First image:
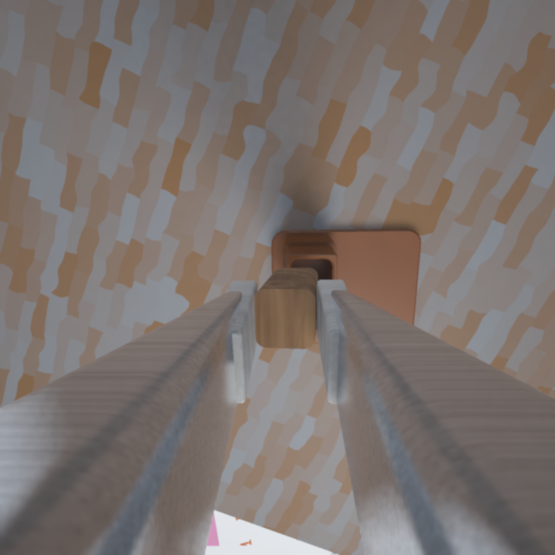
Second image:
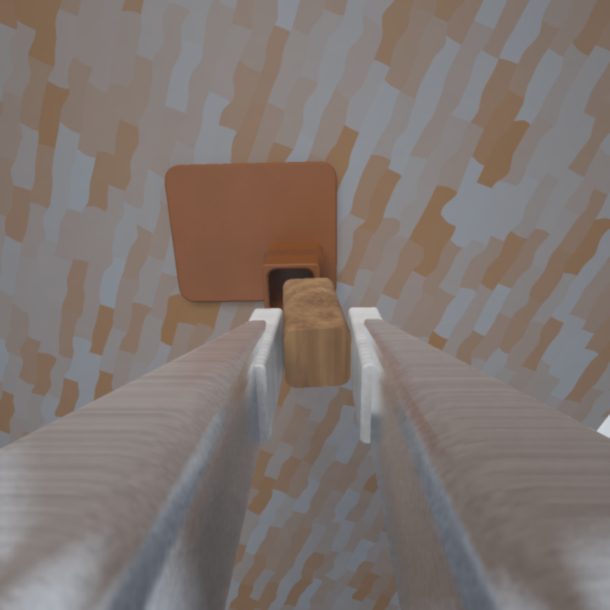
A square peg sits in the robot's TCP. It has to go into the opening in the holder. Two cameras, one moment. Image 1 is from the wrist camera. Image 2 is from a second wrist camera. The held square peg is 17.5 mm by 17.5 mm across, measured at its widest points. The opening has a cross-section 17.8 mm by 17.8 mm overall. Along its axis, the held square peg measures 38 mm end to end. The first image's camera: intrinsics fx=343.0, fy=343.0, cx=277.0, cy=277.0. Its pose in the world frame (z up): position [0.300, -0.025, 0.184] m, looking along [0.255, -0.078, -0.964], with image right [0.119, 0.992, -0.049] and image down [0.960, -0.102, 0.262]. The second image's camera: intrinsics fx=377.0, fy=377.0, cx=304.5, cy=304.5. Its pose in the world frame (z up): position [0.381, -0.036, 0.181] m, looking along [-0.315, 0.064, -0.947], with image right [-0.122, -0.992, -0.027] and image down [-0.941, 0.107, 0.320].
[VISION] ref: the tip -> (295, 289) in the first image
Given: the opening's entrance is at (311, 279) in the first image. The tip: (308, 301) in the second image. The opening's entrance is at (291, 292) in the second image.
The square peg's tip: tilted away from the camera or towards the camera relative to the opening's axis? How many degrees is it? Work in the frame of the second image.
towards, 4.0 degrees
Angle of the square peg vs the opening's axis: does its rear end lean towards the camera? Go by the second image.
no
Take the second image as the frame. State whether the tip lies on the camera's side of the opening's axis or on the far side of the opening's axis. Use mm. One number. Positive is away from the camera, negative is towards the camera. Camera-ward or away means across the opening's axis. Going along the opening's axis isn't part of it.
-1
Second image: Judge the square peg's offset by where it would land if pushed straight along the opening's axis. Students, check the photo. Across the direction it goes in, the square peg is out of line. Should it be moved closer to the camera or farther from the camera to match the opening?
Farther
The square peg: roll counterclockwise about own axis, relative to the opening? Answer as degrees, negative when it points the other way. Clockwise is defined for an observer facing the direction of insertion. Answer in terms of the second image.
0.2
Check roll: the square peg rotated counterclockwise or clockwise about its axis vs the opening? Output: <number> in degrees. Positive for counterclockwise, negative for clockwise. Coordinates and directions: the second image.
0.2
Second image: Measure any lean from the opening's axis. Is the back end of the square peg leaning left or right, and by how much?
Right, 5.3°
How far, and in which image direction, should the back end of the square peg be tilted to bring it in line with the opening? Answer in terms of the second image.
5.3° to the left
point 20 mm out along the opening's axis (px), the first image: (314, 293)
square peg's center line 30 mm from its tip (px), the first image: (287, 311)
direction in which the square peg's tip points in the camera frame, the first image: [0.13, -0.18, 0.97]
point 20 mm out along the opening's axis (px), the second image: (287, 309)
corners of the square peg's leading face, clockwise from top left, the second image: (282, 279), (333, 277), (333, 322), (284, 325)
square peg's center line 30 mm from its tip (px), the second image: (315, 343)
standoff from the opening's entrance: 14 mm
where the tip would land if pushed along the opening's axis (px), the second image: (309, 290)
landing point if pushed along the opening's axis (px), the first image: (295, 280)
